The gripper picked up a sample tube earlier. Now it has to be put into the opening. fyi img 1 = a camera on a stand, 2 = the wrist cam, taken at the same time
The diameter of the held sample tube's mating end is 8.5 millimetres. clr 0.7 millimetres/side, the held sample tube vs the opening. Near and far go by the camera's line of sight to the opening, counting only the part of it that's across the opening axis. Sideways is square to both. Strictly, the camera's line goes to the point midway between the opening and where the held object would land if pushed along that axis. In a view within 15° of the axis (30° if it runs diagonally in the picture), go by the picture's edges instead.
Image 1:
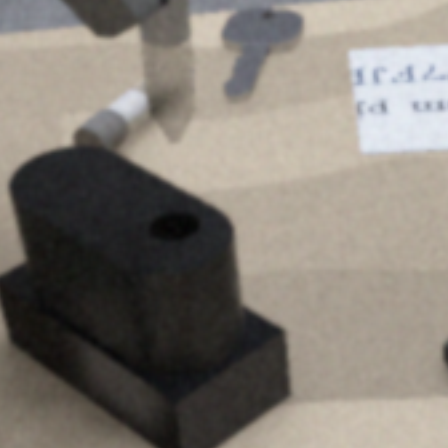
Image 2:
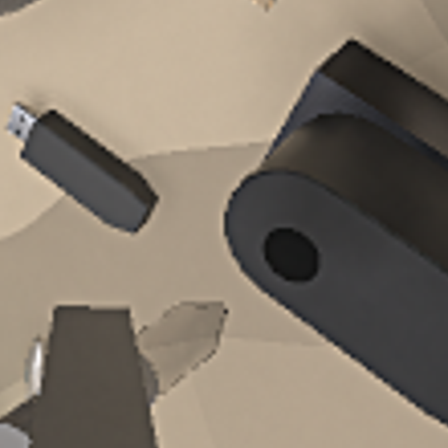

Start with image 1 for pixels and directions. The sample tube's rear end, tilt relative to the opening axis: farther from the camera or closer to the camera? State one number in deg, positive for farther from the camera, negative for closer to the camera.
-7.0
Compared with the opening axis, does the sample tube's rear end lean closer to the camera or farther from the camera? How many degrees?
Closer, 7.0°
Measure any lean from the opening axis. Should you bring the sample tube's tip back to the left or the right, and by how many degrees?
The right, 2.2°
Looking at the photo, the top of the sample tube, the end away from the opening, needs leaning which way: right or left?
left
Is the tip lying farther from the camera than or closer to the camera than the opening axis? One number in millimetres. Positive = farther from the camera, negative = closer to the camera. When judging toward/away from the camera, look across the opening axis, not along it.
-1.7
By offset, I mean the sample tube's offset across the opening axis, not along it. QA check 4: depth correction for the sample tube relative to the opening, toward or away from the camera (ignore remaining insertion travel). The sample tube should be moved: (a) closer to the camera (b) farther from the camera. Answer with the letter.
b
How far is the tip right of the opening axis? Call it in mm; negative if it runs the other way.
2.2
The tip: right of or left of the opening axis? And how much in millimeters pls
Right, 2.2 mm
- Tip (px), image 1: (175, 140)
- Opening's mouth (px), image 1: (174, 226)
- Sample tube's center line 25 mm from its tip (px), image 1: (164, 18)
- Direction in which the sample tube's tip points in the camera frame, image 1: [-0.04, 0.70, 0.71]
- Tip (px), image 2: (221, 309)
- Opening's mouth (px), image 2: (291, 255)
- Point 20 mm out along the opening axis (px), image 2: (236, 319)
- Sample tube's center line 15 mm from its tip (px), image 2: (163, 353)
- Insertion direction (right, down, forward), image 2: [0.54, -0.31, 0.78]
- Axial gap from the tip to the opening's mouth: 19.4 mm
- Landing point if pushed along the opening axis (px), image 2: (275, 249)
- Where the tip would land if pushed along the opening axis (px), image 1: (187, 229)
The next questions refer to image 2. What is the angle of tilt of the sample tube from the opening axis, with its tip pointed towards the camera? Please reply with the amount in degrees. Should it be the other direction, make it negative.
-1.5
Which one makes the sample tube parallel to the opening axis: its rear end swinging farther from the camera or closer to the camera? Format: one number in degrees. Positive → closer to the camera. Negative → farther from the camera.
-1.5
